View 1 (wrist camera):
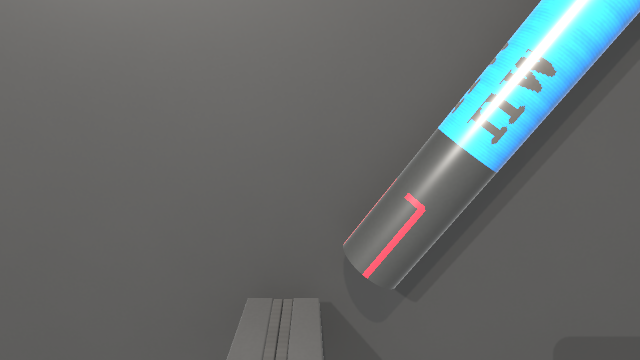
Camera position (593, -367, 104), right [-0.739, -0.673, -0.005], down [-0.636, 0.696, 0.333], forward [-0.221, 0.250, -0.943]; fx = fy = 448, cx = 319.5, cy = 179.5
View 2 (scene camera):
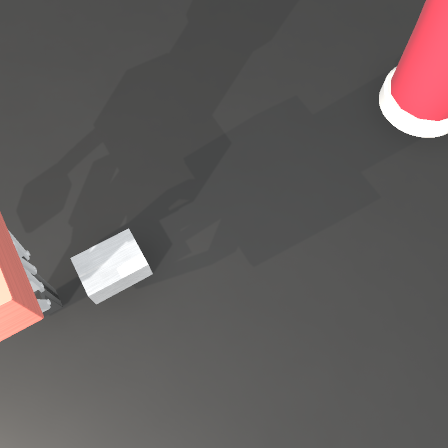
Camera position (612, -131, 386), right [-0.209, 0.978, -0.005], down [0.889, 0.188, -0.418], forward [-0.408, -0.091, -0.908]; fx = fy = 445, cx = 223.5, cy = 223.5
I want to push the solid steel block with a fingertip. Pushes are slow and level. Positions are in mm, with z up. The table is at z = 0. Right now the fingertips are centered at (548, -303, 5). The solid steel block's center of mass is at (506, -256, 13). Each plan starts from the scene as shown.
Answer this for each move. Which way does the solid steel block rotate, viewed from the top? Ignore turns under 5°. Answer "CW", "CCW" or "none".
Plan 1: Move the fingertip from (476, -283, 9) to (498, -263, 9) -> none
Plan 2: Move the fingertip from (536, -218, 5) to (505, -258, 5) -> none
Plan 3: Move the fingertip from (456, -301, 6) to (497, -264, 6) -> none
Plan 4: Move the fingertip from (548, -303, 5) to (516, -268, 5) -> none
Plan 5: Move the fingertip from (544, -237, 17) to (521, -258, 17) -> CW
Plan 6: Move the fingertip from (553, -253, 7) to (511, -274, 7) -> CW
